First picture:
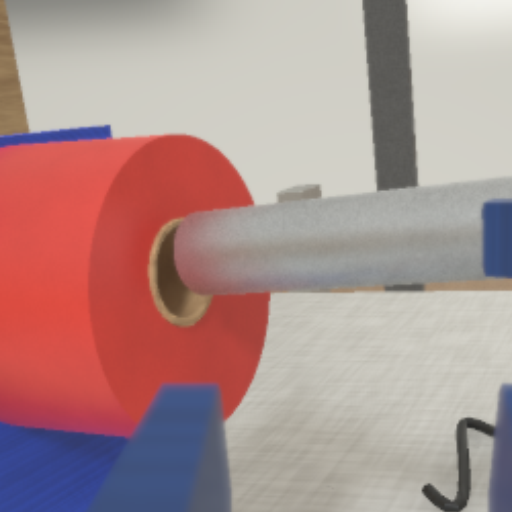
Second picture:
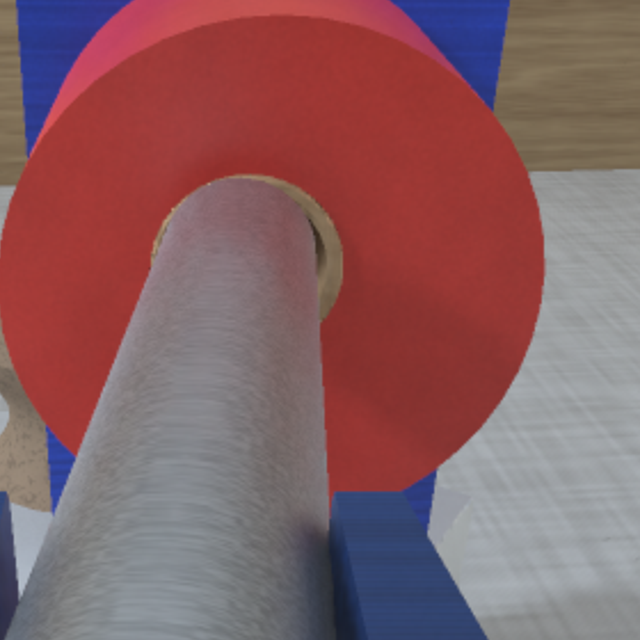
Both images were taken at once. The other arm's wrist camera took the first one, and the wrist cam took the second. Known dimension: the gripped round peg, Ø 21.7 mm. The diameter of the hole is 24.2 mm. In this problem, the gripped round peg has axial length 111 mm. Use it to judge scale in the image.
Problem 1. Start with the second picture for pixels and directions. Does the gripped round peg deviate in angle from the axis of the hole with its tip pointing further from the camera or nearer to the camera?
Further

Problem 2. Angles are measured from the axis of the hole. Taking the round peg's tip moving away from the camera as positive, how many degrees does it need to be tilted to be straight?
-5°

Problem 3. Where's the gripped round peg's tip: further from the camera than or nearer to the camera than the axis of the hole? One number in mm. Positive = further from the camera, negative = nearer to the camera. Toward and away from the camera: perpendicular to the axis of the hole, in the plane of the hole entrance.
-5.6

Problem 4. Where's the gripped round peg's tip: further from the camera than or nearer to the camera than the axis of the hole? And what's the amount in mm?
Nearer, 5.6 mm
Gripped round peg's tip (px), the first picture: (201, 254)
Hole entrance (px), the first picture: (186, 273)
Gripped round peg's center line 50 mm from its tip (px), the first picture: (367, 239)
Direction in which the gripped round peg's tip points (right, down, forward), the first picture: [-0.87, 0.00, 0.50]
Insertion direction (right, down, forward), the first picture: [-0.91, -0.05, 0.41]
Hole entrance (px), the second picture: (246, 272)
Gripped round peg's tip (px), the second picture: (238, 255)
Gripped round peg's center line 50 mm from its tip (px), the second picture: (215, 395)
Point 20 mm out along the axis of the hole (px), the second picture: (251, 328)
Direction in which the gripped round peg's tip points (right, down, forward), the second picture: [0.10, -0.47, 0.88]
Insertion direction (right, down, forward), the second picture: [0.03, -0.54, 0.84]
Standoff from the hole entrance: 7.0 mm
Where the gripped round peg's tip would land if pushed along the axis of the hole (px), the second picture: (237, 237)
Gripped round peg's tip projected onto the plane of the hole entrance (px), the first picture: (179, 254)

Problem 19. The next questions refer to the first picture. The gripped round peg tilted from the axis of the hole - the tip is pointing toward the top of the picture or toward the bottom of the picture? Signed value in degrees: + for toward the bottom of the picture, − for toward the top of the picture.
+4

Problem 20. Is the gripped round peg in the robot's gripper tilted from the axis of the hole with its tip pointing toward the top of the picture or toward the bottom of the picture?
Down
